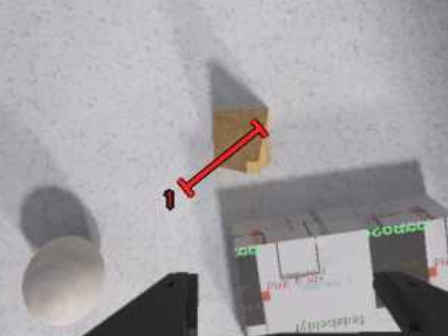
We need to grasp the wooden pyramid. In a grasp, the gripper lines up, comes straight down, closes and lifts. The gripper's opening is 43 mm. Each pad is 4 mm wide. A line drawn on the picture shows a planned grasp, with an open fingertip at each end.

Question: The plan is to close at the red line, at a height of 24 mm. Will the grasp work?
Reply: No
